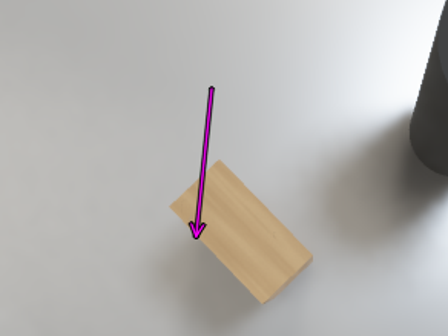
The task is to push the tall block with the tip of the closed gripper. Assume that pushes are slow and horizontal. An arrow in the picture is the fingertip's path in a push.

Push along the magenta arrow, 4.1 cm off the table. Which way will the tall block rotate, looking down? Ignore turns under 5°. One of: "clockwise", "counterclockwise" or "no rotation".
counterclockwise
